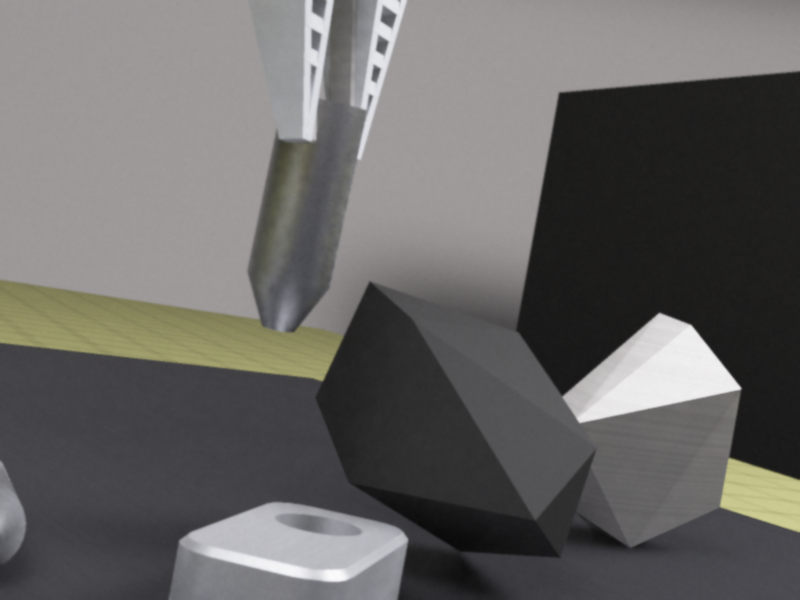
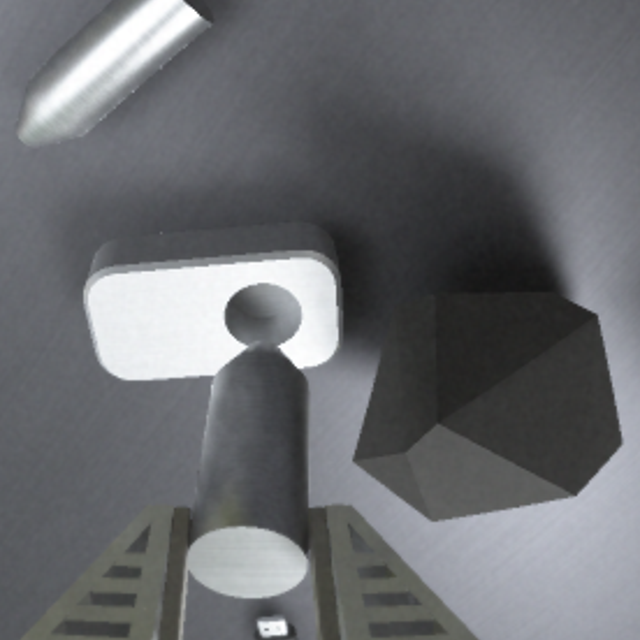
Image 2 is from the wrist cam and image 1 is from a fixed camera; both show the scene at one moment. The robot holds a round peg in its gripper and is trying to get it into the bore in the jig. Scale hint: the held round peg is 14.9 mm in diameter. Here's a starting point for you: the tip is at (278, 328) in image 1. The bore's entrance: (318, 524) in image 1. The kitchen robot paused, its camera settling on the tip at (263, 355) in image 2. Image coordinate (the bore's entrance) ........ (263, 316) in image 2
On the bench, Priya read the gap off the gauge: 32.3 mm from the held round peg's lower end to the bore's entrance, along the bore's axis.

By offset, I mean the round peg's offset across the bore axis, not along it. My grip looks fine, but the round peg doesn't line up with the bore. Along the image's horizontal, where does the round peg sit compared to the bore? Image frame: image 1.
To the left of it.
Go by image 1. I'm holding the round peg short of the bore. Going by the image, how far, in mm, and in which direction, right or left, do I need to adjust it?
13 mm, right
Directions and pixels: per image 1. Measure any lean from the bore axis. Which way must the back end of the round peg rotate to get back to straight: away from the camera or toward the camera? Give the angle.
Away from the camera, 5°
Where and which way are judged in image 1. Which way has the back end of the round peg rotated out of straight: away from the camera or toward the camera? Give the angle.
Toward the camera, 5°
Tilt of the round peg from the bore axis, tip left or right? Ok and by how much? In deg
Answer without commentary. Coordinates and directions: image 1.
2 deg left
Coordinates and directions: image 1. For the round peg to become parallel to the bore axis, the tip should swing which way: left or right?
Right
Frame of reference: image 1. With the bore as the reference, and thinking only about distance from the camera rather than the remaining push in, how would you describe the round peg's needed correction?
Closer to the camera
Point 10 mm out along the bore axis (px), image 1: (328, 468)
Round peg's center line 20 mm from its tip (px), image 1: (301, 218)
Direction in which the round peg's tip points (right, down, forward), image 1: [-0.21, 0.97, 0.10]
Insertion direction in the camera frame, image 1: [-0.18, 0.98, 0.02]
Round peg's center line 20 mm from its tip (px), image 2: (256, 445)
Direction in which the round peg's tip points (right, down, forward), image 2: [0.06, -0.57, 0.82]
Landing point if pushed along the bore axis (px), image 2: (261, 255)
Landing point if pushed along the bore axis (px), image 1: (246, 507)
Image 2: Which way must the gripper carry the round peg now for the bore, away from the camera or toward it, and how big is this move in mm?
Away from the camera, 14 mm.
